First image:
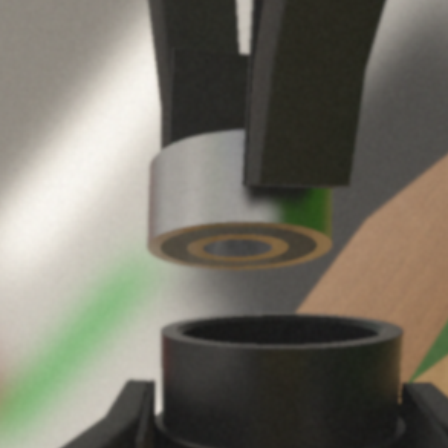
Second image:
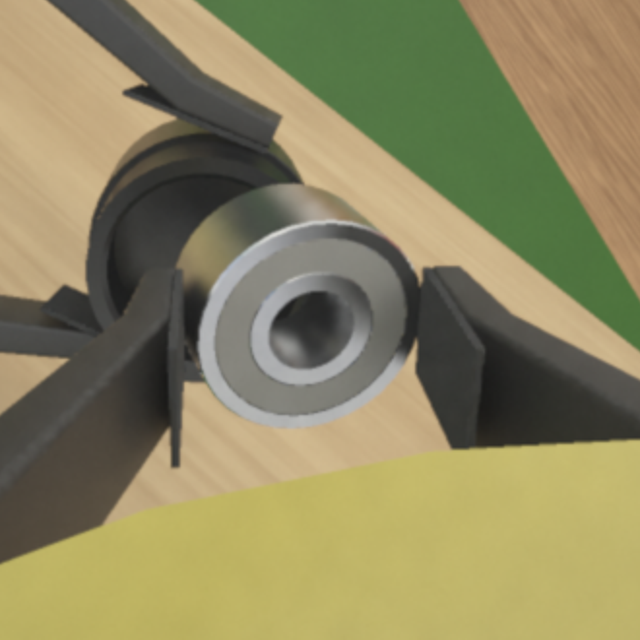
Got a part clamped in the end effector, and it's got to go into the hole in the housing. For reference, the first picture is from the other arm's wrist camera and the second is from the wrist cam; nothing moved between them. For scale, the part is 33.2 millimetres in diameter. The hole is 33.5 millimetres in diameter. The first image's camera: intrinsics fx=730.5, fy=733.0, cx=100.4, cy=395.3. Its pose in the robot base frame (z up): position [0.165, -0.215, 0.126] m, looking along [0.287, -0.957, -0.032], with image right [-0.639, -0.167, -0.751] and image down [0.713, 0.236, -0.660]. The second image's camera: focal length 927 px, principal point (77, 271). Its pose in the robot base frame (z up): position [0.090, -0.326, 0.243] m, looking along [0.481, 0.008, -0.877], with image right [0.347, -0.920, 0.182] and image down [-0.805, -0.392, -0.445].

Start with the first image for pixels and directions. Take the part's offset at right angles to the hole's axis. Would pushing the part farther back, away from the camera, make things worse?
Yes

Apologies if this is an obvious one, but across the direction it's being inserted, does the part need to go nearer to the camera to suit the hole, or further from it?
nearer

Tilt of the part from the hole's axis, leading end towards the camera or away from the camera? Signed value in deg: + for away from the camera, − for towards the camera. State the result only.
-17

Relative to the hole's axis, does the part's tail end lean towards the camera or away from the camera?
Away
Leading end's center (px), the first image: (237, 248)
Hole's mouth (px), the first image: (277, 327)
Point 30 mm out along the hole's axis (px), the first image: (281, 146)
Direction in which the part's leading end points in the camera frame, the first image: [-0.03, 1.00, -0.06]
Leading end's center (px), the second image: (275, 284)
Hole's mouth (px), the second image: (202, 274)
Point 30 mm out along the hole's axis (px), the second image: (201, 337)
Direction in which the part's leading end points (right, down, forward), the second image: [-0.14, -0.41, 0.90]
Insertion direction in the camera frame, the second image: [0.13, -0.29, 0.95]
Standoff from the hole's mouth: 13.3 mm
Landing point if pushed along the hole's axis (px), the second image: (270, 260)
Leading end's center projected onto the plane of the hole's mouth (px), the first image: (236, 320)

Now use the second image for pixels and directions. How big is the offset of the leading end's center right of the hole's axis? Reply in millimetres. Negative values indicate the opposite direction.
11.5

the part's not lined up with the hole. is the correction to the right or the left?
to the left
